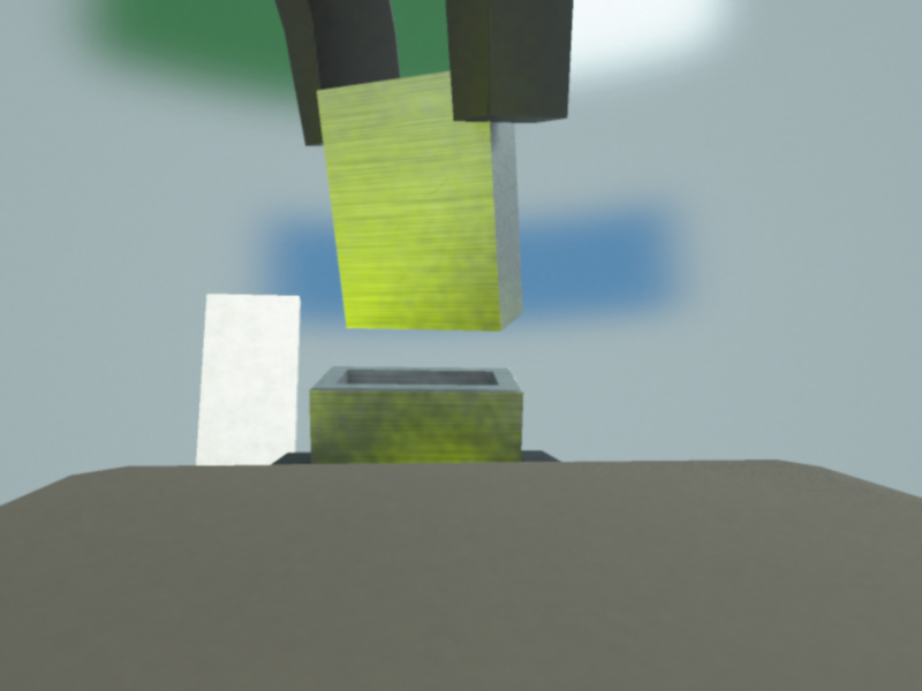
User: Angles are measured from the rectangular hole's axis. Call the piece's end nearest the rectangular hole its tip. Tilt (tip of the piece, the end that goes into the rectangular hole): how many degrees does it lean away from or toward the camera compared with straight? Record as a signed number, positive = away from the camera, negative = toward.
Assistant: 6°

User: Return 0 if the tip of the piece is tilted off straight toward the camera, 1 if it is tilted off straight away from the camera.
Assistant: 1

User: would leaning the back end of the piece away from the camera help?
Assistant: yes

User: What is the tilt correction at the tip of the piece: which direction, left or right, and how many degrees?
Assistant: Left, 5°

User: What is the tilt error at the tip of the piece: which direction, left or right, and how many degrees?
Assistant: Right, 5°

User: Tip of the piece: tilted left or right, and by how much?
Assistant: Right by 5°

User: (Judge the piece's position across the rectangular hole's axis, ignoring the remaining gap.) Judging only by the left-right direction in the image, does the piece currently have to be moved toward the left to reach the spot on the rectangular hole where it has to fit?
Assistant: Yes

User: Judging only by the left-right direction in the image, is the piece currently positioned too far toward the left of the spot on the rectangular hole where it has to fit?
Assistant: No

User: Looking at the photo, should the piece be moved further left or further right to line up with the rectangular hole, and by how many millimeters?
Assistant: Further left, 3.0 mm

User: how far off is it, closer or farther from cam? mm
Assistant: closer, 6.6 mm
